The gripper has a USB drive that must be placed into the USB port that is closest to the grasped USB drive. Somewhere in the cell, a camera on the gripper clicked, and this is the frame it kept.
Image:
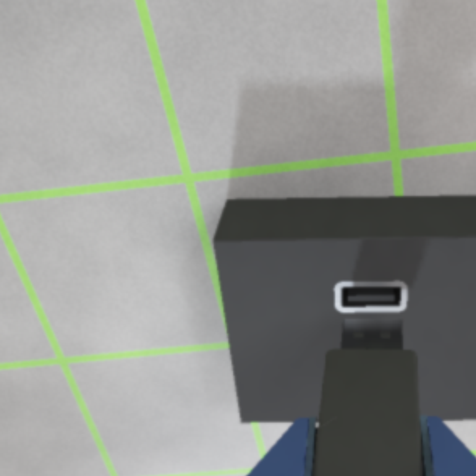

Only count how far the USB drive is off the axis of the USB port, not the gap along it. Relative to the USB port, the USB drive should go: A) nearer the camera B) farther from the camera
A
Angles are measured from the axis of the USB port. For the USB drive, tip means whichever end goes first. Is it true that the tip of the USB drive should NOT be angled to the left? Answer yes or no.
no
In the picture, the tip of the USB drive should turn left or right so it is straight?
left
